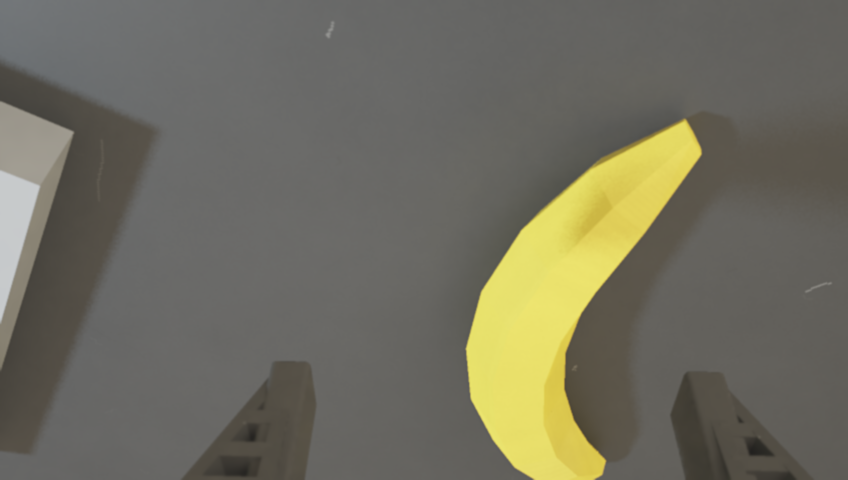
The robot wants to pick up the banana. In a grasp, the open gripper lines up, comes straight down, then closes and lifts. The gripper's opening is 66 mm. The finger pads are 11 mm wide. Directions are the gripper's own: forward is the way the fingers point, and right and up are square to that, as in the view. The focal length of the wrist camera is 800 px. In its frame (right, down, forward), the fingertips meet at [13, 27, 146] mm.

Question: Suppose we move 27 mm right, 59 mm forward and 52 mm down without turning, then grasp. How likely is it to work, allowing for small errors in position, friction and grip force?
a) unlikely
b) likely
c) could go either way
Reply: b
